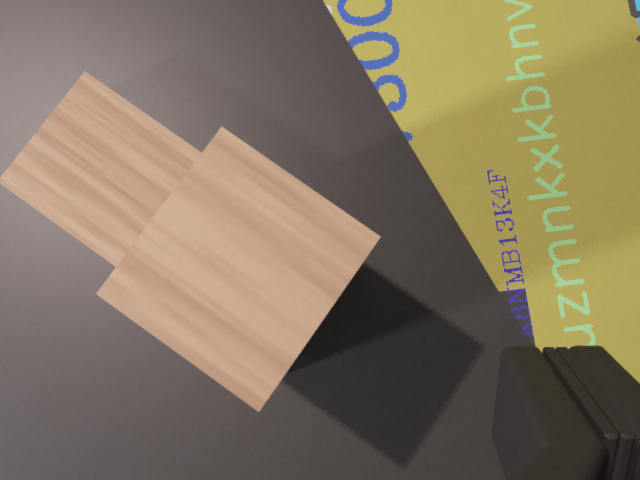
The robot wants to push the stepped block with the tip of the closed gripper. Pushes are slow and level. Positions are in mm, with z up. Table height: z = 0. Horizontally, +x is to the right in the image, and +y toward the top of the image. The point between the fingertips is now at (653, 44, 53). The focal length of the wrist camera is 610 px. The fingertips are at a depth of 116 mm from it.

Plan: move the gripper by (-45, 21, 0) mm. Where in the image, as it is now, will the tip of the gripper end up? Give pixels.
(311, 284)

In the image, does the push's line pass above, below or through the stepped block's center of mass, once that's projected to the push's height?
Through it

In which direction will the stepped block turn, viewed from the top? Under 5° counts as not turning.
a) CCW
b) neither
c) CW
b

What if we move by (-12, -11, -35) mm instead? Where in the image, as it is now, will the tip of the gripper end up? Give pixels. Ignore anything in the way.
(444, 423)

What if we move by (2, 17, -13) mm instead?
(530, 307)
